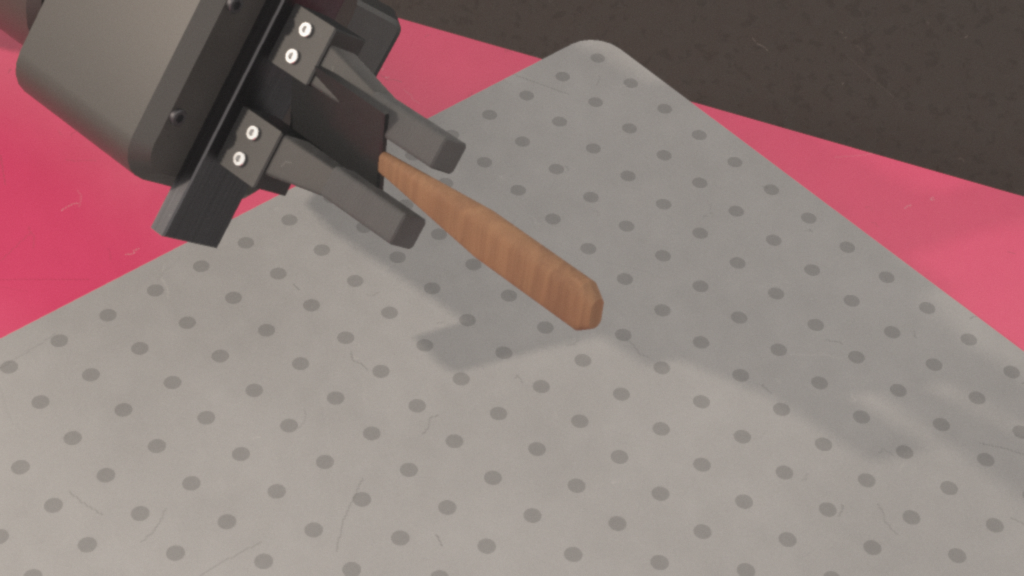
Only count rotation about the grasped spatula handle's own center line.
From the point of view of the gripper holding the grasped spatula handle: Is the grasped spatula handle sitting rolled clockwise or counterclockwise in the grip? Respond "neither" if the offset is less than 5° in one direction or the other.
Clockwise
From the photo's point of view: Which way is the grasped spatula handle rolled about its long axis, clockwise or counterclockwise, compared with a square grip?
Counterclockwise
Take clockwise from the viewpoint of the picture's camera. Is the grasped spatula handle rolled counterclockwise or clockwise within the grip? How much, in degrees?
31° counterclockwise
